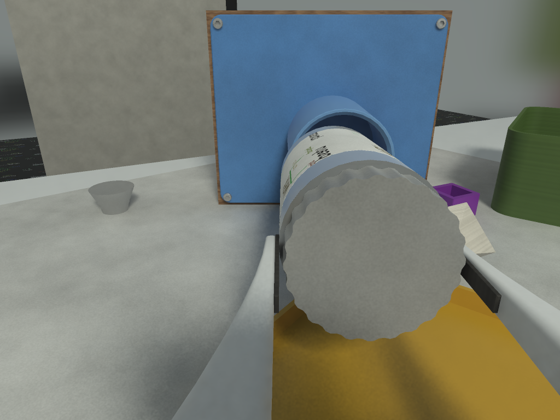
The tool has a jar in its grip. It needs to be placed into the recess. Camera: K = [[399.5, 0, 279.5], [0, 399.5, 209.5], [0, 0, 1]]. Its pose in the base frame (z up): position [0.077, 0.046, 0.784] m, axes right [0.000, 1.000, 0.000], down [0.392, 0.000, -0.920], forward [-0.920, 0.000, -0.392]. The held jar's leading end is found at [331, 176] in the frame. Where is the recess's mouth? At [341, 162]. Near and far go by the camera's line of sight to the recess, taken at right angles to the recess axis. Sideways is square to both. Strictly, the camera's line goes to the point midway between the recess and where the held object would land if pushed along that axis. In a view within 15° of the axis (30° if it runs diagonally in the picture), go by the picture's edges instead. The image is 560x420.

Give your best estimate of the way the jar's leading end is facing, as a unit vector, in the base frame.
[-1.00, 0.01, -0.09]
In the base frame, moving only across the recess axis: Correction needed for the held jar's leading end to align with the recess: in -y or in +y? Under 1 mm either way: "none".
+y
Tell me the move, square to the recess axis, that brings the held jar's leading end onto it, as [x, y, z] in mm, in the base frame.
[0.0, 9.1, 0.9]
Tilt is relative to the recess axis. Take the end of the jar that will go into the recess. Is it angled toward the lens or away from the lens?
Away from the lens
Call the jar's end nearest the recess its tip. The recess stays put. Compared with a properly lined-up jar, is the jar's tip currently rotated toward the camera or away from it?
The tip is rotated 5° away from the camera.
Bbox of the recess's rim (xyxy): [295, 115, 388, 205]
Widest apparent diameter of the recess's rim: 95 px
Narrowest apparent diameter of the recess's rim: 88 px
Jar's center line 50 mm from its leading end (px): [344, 203]
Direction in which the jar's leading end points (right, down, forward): [0.01, -0.31, 0.95]
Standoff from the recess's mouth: 24 mm
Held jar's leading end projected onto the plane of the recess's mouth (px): [326, 164]
